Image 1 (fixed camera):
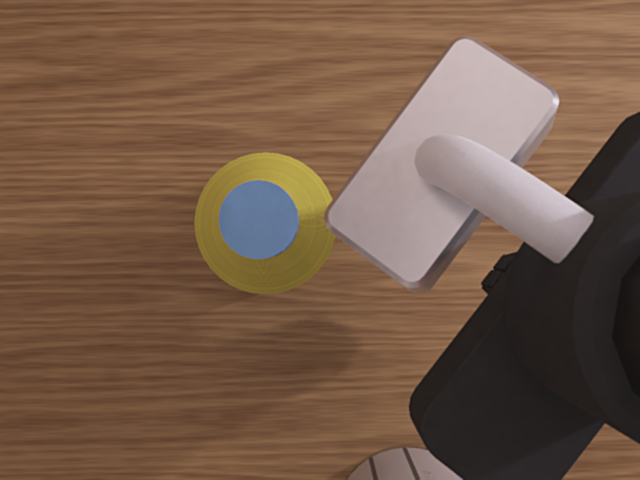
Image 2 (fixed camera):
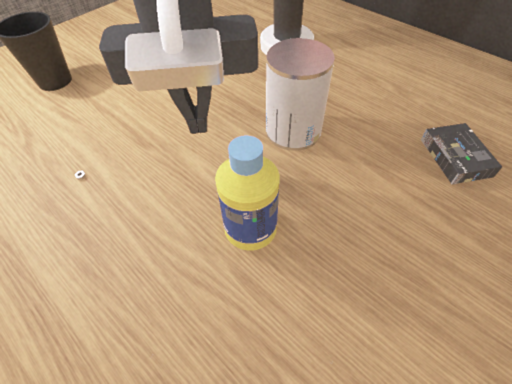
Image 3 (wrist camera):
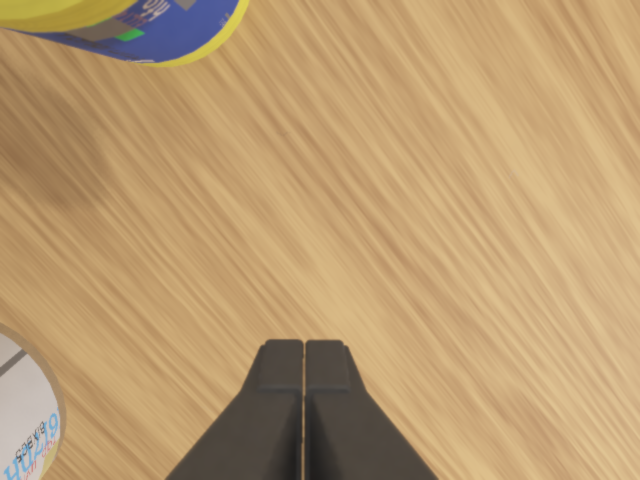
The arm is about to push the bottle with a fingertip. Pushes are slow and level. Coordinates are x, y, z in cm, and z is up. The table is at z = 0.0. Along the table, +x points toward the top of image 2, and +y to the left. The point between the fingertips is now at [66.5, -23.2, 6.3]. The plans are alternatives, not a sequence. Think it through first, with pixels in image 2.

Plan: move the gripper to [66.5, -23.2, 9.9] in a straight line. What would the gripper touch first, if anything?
Path of the gripper's tip: [198, 126] to [193, 99]
Height above the table: 6.3 cm to 9.9 cm
Nothing is in the way.
Answer: Nothing

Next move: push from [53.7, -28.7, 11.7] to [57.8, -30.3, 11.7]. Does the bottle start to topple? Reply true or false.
Center of mass: [248, 199]
Path: [242, 185] to [263, 147]
The push is 11.7 cm up, and the edge of the base is 2.8 cm past the center of mass.
Tipping takes table friction over about 0.2, and most tables have more.
Answer: true
